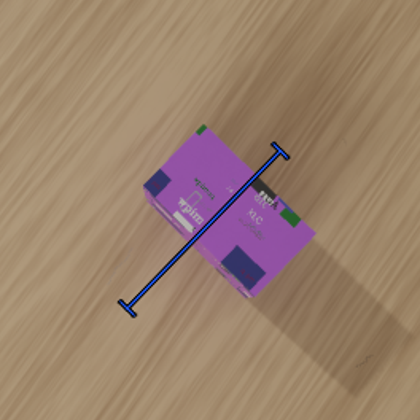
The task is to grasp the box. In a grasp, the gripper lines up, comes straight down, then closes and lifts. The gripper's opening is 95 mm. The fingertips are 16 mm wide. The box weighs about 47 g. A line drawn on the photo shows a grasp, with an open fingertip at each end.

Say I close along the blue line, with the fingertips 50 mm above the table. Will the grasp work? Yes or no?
Yes
